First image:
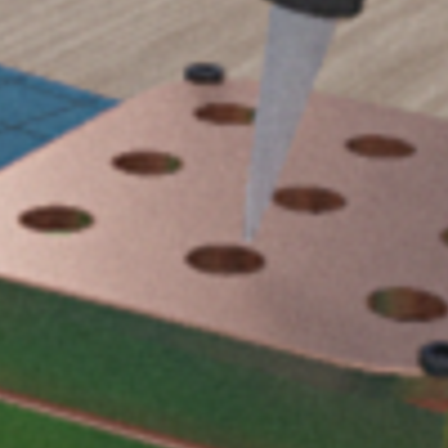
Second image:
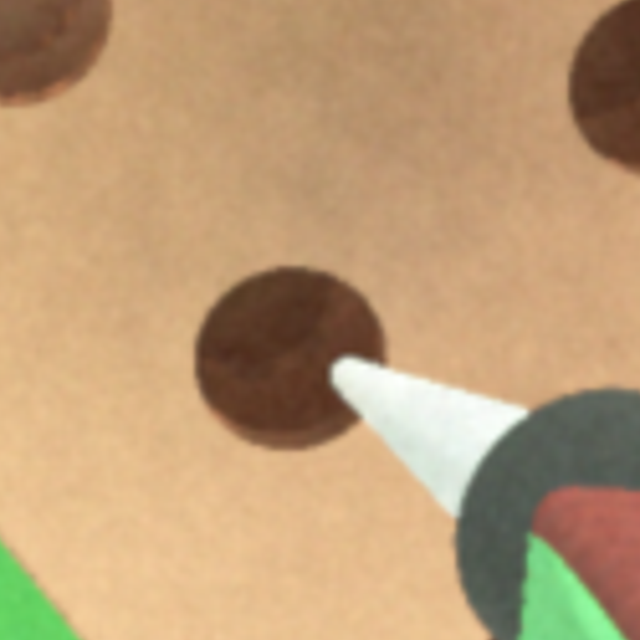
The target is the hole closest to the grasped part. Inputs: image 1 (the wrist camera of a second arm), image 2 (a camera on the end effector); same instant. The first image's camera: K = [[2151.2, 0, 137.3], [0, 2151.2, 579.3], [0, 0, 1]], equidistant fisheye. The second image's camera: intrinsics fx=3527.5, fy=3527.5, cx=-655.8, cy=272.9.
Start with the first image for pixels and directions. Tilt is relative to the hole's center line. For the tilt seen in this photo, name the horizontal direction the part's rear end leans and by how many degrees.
Right, 11°

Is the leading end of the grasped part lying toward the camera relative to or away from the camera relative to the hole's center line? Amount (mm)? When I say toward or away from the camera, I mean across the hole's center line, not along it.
1.0 mm away

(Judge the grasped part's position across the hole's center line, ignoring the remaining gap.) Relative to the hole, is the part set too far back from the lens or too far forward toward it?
Too far back from the lens, 1.0 mm.

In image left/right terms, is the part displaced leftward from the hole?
No

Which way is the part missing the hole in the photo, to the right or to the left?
It's missing it to the right.

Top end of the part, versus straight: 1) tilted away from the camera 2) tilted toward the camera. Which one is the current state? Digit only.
1

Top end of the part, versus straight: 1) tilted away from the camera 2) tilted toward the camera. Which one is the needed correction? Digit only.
2

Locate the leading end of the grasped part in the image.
(247, 240)

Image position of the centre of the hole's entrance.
(225, 259)

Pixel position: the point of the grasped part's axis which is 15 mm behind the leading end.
(274, 132)

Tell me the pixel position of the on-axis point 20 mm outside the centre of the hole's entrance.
(232, 115)

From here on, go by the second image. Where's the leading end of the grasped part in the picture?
(347, 374)

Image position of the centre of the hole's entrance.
(290, 359)

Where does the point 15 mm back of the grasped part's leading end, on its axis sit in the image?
(450, 439)

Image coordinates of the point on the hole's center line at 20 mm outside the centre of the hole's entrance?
(343, 445)

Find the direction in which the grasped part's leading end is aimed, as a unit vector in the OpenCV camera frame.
[-0.09, -0.20, 0.98]

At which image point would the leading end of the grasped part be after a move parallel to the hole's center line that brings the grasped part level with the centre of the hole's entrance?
(340, 364)

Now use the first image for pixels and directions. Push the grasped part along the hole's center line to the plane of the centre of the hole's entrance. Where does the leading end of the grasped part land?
(246, 258)

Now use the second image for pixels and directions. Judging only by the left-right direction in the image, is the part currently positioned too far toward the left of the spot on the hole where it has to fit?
No

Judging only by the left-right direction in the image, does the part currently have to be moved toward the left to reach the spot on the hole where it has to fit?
Yes
